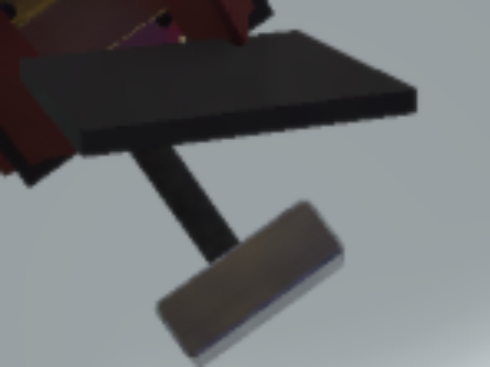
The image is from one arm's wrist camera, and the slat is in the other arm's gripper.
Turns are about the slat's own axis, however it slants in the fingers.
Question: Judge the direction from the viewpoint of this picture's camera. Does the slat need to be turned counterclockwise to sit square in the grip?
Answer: yes
